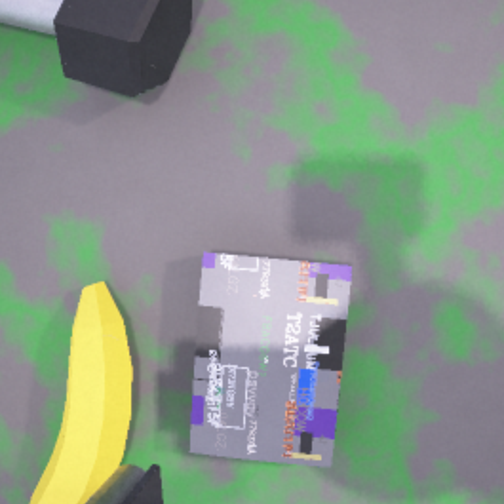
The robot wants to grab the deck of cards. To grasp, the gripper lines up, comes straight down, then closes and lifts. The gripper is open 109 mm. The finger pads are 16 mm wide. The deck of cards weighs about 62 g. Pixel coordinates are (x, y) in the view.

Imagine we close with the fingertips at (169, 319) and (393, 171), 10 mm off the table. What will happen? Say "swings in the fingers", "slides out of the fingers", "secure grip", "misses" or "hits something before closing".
slides out of the fingers
